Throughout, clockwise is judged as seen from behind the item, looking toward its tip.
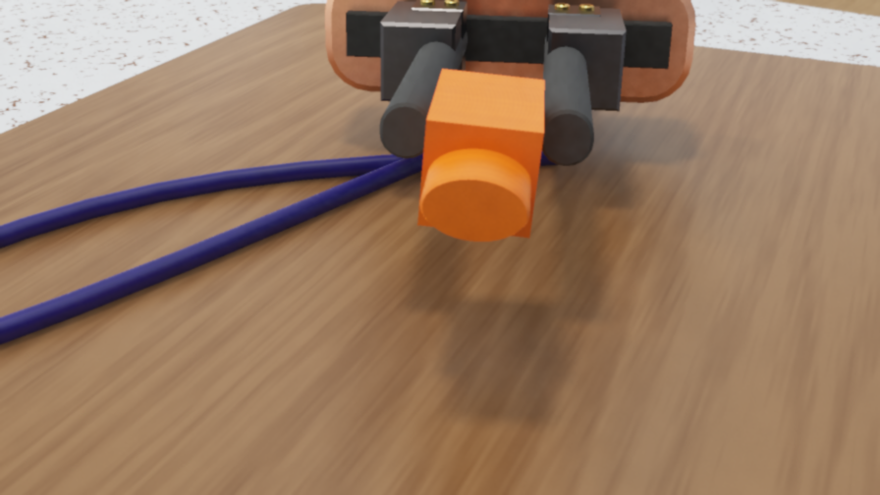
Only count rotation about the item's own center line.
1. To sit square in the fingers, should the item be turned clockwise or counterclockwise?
Clockwise
